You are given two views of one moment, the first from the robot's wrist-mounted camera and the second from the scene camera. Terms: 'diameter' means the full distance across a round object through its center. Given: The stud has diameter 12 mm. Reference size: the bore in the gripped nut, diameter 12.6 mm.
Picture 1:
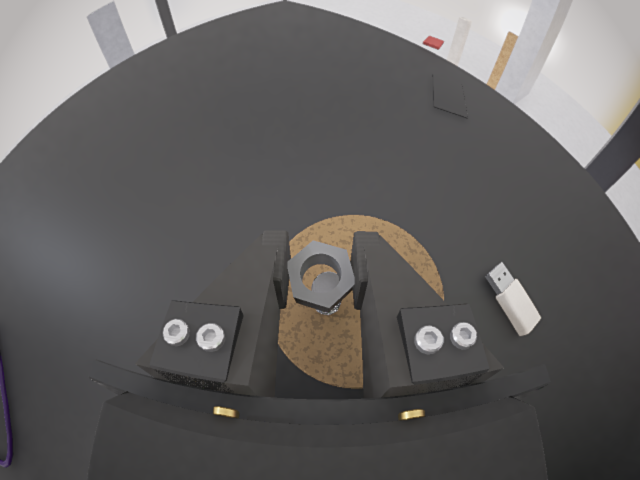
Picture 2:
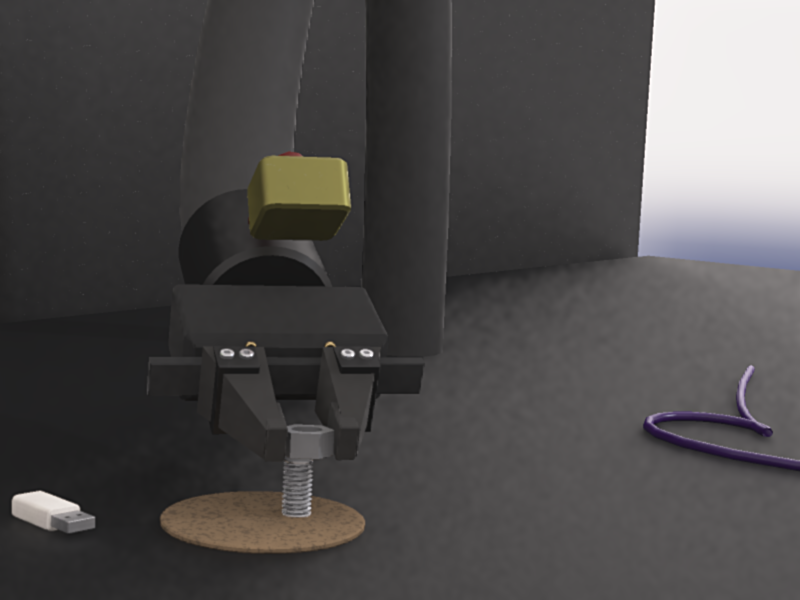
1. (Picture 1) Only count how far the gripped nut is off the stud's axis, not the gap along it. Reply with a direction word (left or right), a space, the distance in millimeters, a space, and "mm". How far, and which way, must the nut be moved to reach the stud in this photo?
right 2.8 mm
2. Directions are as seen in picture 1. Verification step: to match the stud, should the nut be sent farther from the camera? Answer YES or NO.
NO
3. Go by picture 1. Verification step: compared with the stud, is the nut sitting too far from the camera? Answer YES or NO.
YES
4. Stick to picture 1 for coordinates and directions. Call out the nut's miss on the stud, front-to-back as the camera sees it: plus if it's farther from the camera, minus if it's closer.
+1.1 mm
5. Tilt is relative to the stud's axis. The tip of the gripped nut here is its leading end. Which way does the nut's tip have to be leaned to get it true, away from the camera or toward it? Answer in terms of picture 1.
Toward
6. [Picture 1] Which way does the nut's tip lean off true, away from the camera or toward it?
Away
